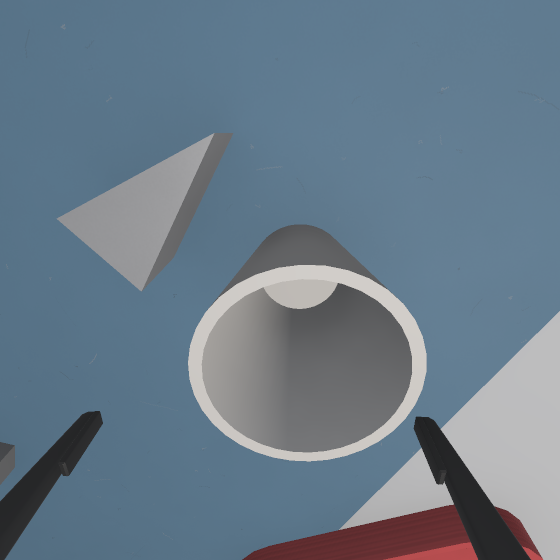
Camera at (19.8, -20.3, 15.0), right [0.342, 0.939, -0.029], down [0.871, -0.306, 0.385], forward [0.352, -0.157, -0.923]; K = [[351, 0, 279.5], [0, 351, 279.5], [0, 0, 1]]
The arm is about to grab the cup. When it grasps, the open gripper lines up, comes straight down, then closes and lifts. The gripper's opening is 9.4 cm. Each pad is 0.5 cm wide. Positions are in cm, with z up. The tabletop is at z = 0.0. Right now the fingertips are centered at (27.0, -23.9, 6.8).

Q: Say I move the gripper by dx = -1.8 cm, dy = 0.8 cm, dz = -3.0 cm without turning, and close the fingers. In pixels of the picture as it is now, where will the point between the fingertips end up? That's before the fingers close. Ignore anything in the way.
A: (267, 313)

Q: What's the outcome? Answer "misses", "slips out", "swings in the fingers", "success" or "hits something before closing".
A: success
